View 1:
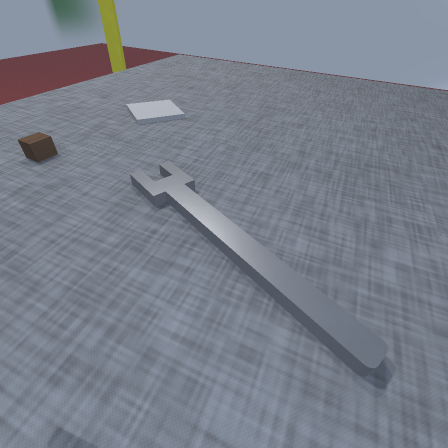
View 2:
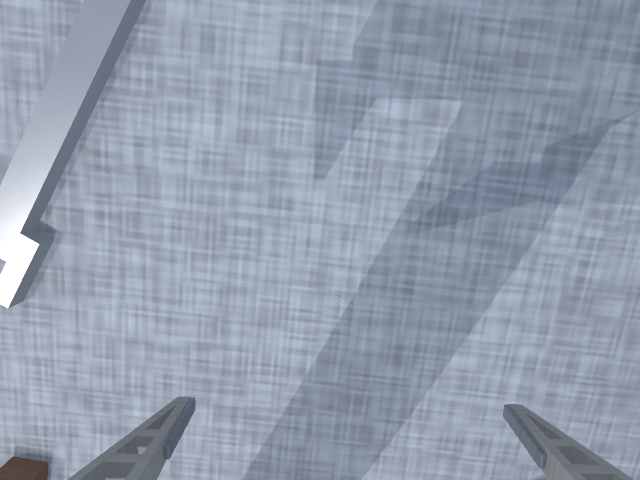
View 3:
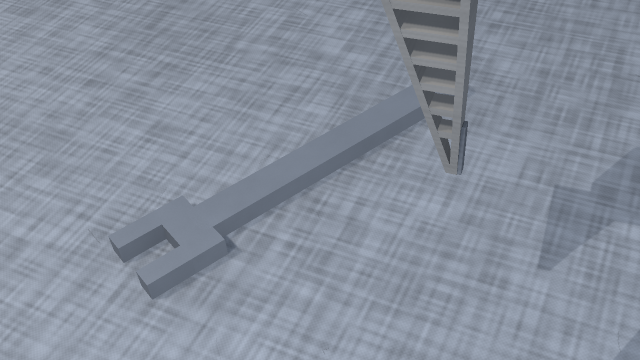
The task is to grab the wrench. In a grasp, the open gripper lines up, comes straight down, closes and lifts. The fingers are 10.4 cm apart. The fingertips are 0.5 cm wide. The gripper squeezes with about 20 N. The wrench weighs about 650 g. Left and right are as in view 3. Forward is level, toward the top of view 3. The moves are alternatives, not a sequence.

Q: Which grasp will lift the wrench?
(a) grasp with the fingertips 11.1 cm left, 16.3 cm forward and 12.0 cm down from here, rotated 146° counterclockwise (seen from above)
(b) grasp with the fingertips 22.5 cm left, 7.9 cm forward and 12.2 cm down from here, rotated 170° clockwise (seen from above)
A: (a)

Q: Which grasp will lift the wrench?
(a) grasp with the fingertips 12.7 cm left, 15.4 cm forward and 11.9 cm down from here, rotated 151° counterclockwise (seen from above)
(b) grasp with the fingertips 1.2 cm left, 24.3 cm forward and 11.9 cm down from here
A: (a)

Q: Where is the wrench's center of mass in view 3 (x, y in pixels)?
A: [296, 171]

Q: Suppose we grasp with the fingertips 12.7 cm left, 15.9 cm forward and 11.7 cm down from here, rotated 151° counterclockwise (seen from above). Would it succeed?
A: Yes.

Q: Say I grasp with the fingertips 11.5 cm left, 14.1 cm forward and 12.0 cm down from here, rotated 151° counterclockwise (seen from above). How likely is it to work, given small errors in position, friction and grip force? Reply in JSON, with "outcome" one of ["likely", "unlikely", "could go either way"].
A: {"outcome": "likely"}

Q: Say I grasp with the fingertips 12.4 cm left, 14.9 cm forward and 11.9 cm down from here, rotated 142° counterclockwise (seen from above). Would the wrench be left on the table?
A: No
